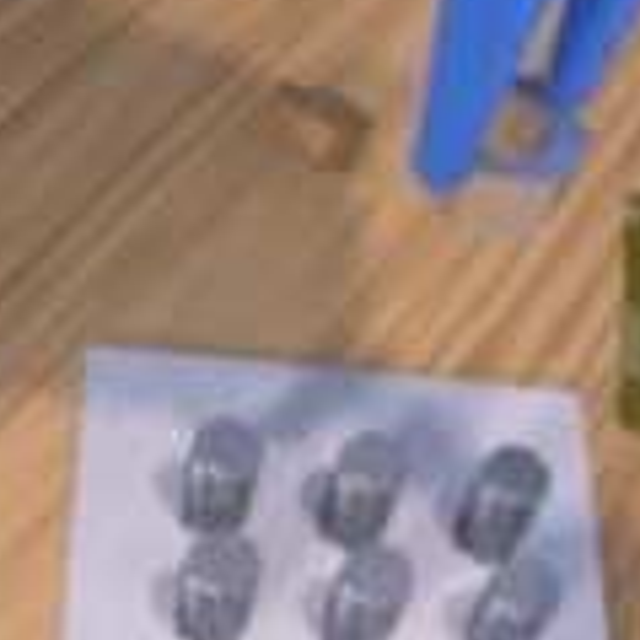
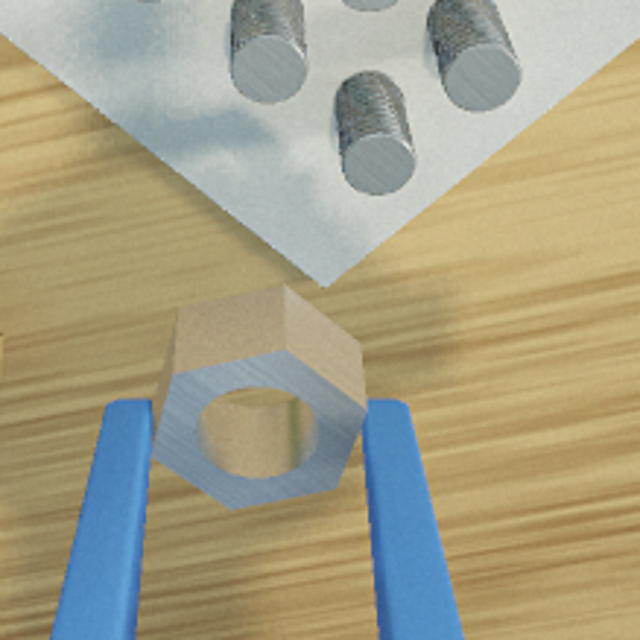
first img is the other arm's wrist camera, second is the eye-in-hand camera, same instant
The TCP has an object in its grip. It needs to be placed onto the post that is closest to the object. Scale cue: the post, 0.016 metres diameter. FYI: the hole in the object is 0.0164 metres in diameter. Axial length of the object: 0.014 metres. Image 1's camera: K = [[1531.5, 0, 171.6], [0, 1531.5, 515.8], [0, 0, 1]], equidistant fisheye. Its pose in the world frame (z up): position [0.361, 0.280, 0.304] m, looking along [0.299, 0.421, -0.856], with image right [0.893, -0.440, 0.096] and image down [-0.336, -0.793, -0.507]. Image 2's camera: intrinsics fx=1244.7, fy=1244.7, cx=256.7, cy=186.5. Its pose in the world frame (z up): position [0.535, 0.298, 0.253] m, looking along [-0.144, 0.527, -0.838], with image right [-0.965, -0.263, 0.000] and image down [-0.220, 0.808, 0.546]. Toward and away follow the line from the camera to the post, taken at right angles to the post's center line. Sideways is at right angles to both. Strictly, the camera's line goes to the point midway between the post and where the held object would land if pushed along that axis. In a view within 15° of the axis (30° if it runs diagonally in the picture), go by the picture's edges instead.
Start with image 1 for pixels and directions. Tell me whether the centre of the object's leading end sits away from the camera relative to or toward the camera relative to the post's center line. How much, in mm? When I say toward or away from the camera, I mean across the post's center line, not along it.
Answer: 2 mm away
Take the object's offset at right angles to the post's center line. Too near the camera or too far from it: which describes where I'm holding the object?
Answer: Too far from it.
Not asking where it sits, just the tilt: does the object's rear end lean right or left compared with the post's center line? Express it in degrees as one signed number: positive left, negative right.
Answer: 0
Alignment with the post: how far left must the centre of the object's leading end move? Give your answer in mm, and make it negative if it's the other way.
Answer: 1
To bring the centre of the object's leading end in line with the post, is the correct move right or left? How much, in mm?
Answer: 1 mm left
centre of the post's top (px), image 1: [376, 459]
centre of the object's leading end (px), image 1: [487, 178]
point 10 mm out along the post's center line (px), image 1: [386, 433]
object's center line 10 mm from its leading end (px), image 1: [502, 137]
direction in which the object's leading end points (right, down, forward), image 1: [-0.10, 0.51, 0.86]
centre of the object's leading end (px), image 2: [257, 364]
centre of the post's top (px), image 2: [268, 71]
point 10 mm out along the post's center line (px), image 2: [269, 95]
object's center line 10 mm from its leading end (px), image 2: [257, 414]
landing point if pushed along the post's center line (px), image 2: [257, 71]
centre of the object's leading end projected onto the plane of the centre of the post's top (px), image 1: [383, 453]
